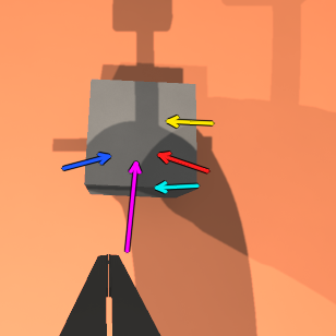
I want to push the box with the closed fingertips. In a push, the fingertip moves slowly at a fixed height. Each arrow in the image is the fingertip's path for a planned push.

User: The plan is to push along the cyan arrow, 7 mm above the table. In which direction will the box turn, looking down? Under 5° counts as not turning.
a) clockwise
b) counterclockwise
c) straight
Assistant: a
